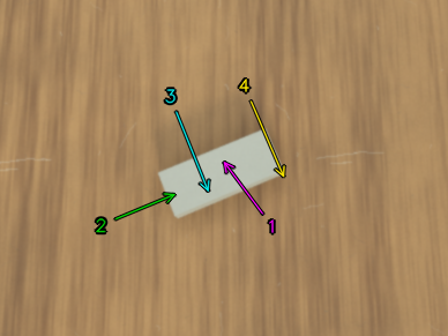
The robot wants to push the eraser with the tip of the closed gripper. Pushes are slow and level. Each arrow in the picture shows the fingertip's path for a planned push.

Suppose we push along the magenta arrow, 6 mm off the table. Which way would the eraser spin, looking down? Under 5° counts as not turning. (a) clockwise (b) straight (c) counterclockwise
c
